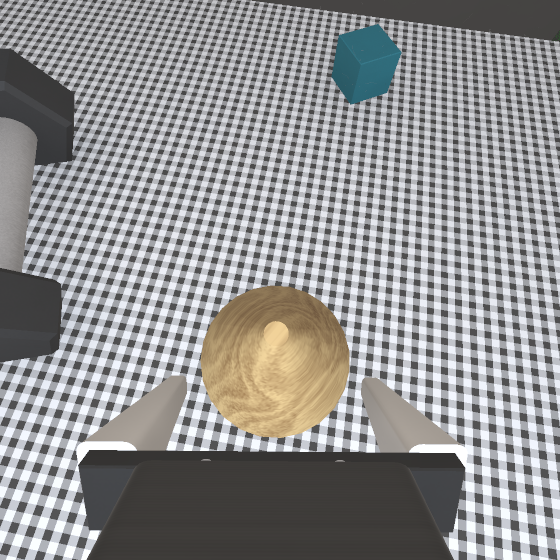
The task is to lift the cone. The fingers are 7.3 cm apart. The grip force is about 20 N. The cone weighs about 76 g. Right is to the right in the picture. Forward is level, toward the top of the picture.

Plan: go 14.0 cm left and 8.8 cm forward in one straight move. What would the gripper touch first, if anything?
The cone
